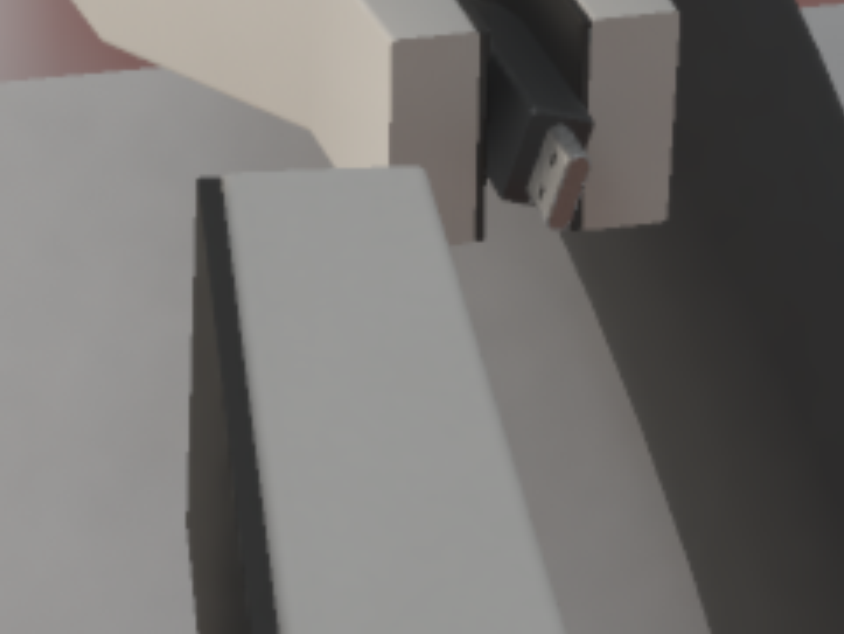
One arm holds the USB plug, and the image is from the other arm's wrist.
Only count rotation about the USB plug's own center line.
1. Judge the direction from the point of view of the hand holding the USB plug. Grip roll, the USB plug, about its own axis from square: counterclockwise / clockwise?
counterclockwise
